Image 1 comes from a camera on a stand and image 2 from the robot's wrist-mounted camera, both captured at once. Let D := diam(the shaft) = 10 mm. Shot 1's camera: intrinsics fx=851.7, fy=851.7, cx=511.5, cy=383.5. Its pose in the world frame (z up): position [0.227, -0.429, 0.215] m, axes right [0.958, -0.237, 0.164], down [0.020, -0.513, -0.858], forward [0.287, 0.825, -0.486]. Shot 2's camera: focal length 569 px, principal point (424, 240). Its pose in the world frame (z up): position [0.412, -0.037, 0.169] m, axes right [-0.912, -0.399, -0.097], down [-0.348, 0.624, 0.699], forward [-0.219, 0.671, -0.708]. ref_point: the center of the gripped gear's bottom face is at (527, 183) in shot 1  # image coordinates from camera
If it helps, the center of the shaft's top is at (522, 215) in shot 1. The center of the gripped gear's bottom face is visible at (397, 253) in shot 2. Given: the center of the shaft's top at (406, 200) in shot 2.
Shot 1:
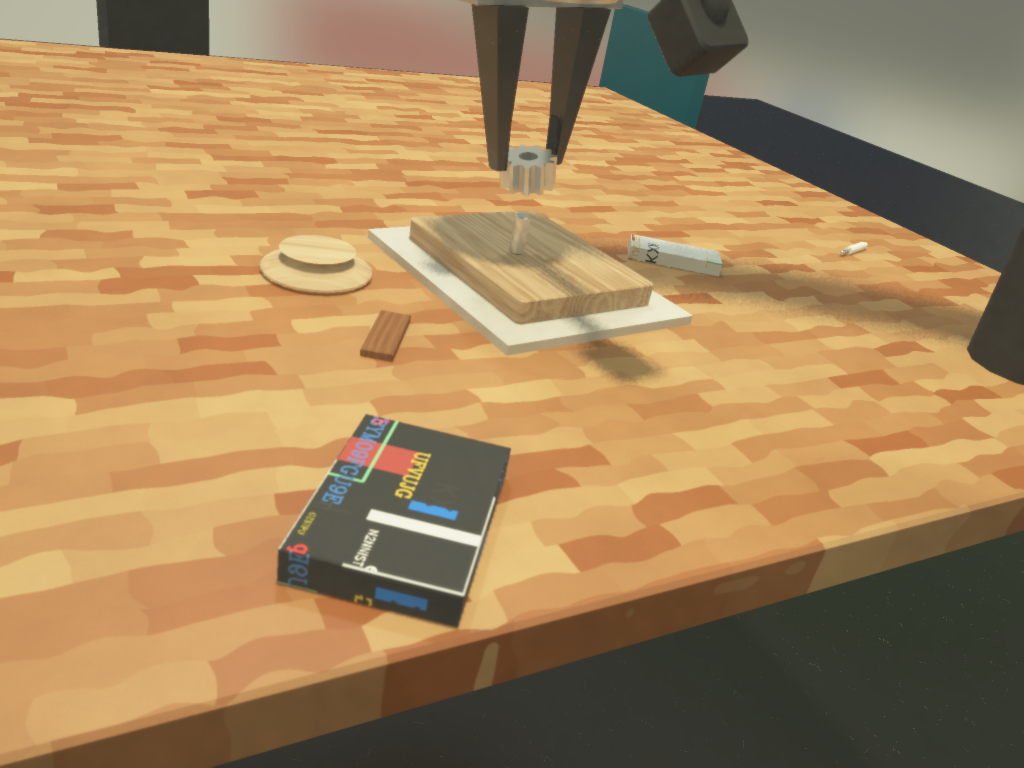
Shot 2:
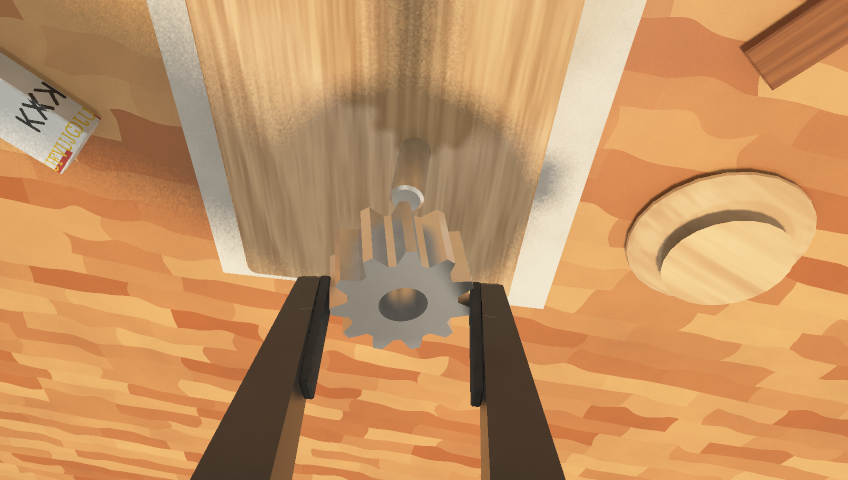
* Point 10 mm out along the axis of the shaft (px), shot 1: (525, 199)
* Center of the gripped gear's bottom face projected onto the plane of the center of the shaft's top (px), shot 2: (406, 203)
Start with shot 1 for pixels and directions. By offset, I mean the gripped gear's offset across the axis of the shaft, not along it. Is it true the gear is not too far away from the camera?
No
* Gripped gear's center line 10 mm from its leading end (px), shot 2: (400, 281)
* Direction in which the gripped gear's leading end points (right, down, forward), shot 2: [-0.11, -0.66, 0.74]
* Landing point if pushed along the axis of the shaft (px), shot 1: (521, 214)
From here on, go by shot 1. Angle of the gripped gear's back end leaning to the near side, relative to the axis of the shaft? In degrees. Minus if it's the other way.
10.1
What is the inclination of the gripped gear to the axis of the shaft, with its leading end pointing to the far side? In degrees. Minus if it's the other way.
10.1
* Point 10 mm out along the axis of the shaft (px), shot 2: (401, 224)
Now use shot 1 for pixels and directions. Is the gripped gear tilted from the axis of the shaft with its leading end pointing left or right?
Right
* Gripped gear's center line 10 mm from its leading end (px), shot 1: (527, 168)
